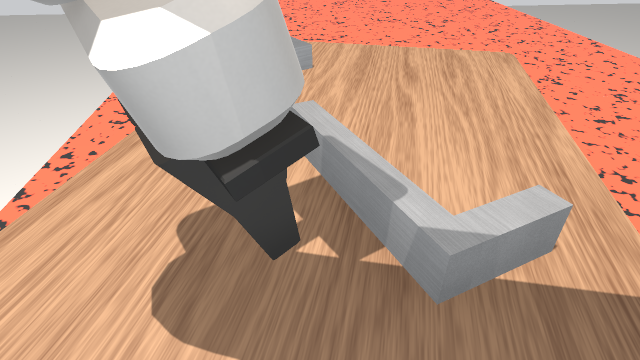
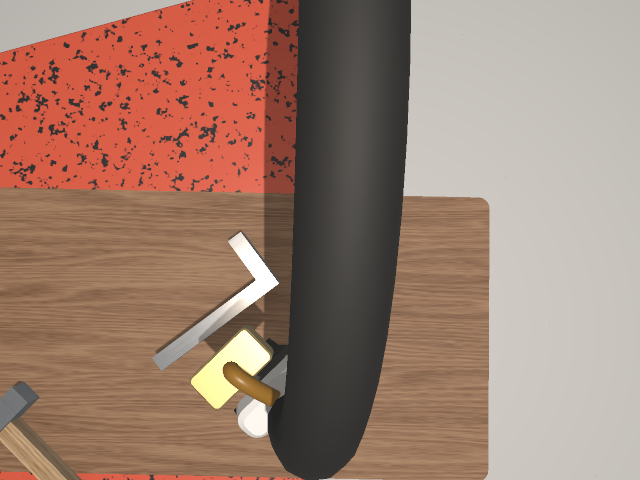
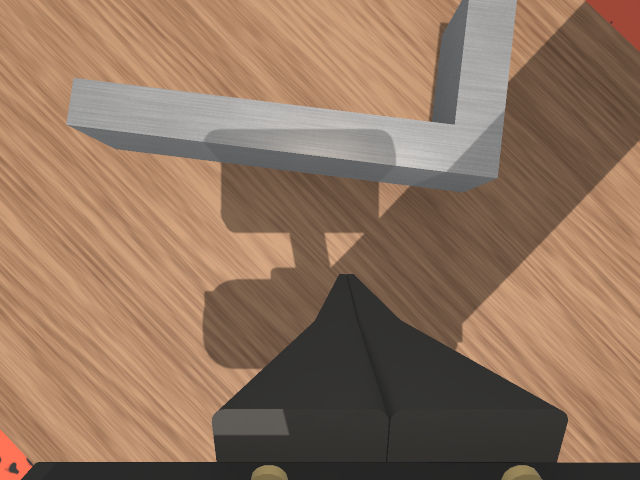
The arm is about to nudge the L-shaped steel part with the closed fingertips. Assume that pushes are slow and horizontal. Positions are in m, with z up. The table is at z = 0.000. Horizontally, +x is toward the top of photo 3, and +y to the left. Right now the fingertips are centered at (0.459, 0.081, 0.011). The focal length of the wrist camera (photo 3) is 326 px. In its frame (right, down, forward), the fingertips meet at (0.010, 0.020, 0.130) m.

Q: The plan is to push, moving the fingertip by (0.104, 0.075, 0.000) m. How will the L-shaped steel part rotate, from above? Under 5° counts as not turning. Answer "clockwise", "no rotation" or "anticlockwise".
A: clockwise
